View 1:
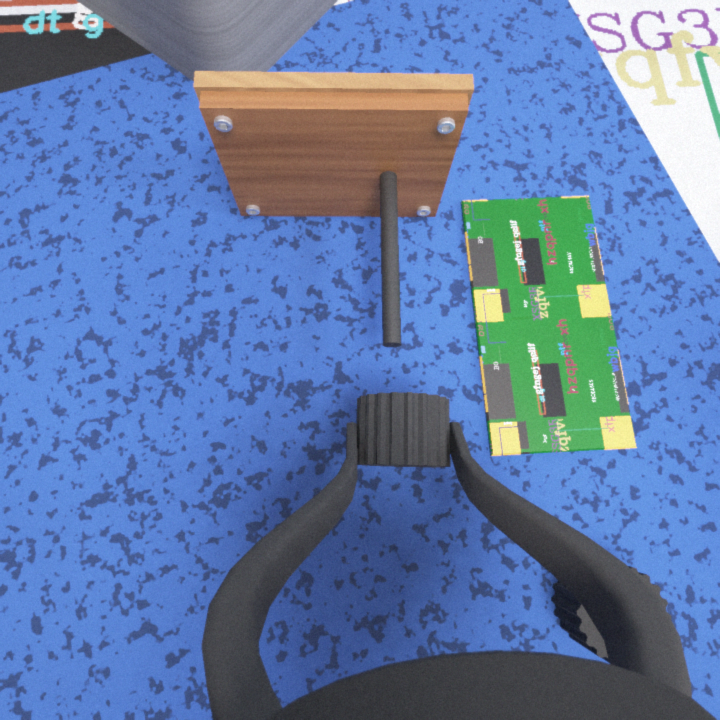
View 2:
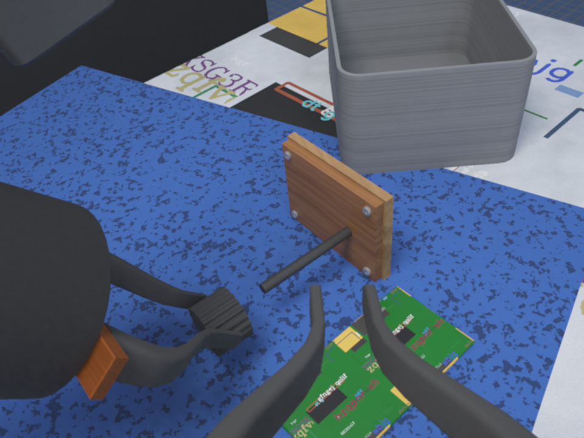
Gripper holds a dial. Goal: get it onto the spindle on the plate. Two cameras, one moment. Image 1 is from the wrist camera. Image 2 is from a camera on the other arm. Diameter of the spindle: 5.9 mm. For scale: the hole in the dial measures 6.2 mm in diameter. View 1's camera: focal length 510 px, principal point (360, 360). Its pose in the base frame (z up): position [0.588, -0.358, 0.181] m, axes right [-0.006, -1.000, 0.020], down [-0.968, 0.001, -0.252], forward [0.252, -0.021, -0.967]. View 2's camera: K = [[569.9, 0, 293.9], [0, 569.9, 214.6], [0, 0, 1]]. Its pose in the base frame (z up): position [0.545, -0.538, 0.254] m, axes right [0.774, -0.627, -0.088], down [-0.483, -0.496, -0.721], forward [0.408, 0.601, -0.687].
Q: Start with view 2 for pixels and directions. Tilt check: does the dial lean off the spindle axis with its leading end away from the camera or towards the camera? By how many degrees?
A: towards, 2°
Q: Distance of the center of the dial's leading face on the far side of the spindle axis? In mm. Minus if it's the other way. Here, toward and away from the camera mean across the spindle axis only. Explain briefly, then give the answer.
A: View 2: leading end at (237, 310), spindle at (262, 289)
View 1: leading end at (402, 399), spindle at (392, 345)
Let g be the gap along the axis, d the offset away from view 2's camera, and s the offset downward in view 2
s ≈ 1.9 mm
In view 2 it looks 15.9 mm out along the axis: 0.95 g + 0.3 d = 15.9
In view 1 it looks 2.9 mm across the axis (right is positive): -0.66 d + 0.75 s = 2.9
Solving: g = 17.4 mm, d = -2.2 mm
Answer: -2.2
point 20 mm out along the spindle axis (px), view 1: (393, 408)
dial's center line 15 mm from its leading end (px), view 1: (402, 449)
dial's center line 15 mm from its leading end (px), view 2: (211, 327)
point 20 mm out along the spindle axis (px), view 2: (230, 310)
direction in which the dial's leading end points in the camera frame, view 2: [0.79, -0.49, 0.37]
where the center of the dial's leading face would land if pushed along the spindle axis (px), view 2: (265, 291)
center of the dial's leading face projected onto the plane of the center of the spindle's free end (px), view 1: (401, 344)
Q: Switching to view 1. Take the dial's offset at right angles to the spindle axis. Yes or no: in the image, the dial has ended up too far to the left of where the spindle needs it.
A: No
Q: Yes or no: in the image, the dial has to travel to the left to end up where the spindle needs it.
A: Yes
